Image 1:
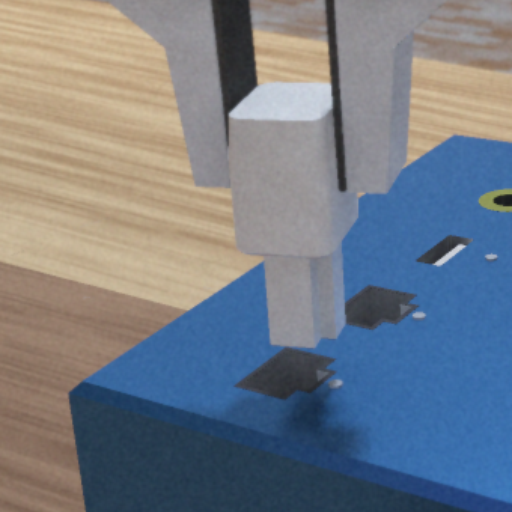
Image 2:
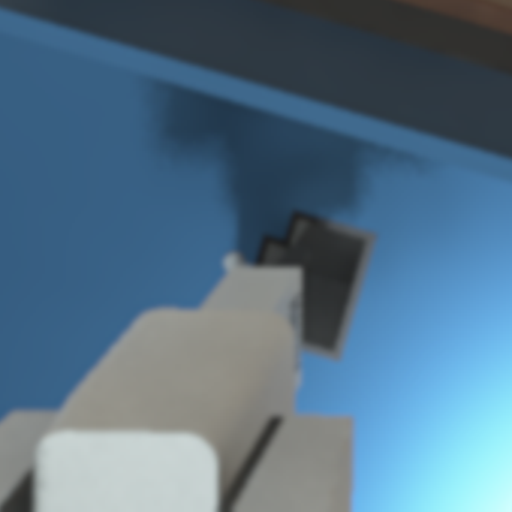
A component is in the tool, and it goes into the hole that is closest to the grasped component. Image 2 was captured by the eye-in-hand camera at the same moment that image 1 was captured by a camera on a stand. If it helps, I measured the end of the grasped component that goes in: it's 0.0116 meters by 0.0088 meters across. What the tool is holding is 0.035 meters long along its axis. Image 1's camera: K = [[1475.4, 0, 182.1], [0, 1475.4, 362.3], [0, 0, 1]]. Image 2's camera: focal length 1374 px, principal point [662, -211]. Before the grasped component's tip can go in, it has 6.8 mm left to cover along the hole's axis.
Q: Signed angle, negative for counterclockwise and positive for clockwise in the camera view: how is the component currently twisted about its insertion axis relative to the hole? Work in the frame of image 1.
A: -15.7°
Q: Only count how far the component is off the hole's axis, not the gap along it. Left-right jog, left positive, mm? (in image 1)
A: 3.2 mm
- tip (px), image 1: [304, 329]
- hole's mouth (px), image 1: [285, 372]
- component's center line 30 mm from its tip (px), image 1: [291, 132]
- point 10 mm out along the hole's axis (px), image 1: [281, 311]
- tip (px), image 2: [267, 324]
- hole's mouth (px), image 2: [316, 285]
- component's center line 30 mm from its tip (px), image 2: [149, 502]
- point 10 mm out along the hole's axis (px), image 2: [289, 329]
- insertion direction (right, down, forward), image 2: [0.01, -0.06, 1.00]
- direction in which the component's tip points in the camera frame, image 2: [0.01, -0.06, 1.00]
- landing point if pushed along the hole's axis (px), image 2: [287, 294]
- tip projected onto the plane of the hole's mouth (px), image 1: [307, 371]
